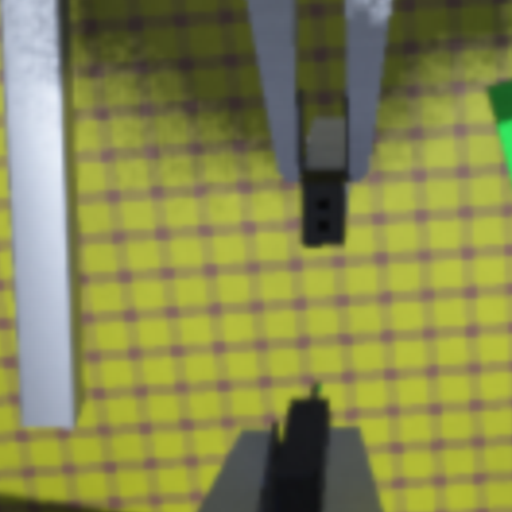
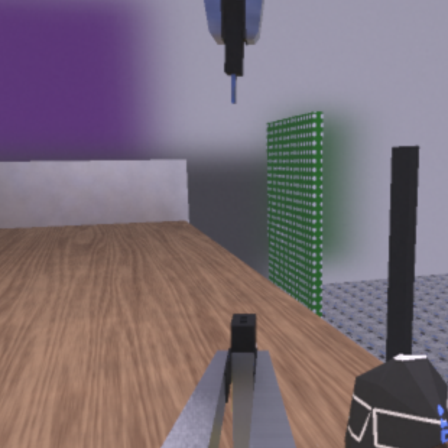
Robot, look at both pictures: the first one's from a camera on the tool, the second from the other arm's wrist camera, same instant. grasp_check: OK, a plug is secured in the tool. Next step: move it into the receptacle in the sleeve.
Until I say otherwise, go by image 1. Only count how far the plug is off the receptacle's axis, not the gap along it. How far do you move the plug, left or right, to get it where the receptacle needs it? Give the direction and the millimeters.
2 mm left
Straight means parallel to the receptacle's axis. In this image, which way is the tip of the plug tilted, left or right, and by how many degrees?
Right, 2 degrees
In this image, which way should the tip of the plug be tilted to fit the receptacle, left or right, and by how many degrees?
Left, 2 degrees
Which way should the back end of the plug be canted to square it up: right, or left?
It should be canted right.
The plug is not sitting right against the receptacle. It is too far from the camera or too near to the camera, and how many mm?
Too far from the camera, by 3 mm.
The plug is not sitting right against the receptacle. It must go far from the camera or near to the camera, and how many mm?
Near to the camera, by 3 mm.
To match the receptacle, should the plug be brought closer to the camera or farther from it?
Closer
